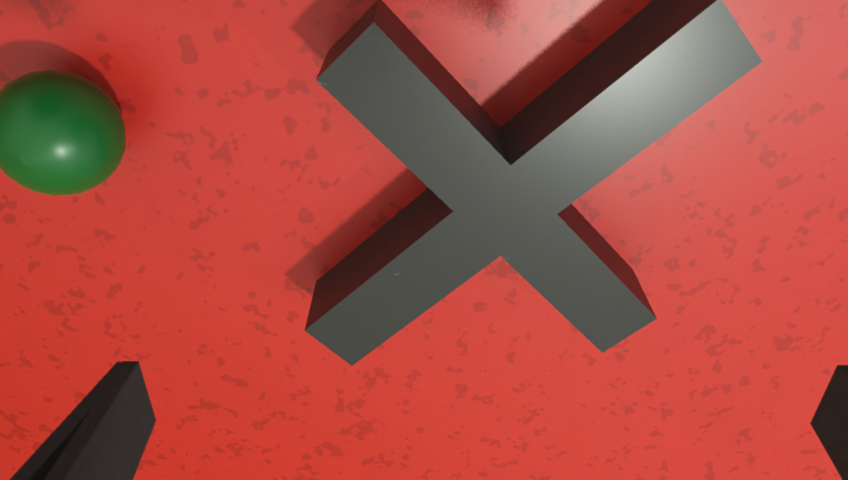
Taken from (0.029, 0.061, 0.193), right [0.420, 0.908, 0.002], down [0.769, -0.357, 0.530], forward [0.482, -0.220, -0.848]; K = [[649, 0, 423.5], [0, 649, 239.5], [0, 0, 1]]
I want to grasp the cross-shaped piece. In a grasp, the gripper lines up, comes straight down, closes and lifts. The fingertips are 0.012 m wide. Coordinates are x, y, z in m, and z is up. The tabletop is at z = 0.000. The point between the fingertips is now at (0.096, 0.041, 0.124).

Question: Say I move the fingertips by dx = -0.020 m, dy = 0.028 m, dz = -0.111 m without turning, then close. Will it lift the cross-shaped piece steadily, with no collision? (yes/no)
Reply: no

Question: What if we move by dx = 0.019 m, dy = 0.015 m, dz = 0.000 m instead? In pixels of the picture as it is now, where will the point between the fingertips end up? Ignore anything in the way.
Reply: (621, 444)

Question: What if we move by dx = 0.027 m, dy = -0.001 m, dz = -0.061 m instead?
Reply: (501, 284)

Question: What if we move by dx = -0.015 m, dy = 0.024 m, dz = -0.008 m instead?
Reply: (600, 225)

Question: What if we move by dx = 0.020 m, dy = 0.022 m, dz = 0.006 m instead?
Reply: (678, 467)

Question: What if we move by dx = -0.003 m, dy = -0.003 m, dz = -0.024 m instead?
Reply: (452, 289)
